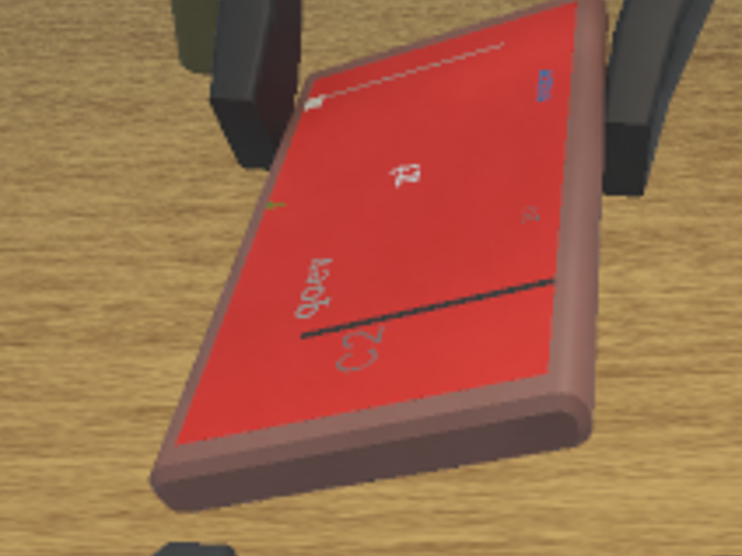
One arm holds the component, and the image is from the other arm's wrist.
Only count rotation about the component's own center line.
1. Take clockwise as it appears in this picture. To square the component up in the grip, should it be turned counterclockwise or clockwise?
clockwise
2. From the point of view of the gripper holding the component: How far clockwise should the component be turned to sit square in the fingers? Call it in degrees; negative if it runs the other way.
-17
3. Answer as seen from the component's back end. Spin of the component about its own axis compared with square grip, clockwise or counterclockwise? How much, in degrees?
17 deg clockwise
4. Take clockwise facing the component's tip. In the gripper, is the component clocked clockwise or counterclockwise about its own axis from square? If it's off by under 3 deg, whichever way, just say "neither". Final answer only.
counterclockwise
